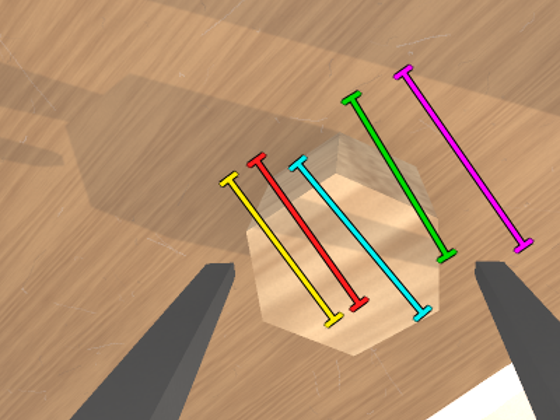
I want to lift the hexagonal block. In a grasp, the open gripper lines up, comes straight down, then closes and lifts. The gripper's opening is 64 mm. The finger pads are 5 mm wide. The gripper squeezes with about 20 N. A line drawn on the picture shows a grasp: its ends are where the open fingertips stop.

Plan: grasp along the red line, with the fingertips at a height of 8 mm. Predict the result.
It's held firmly, and lifts cleanly.
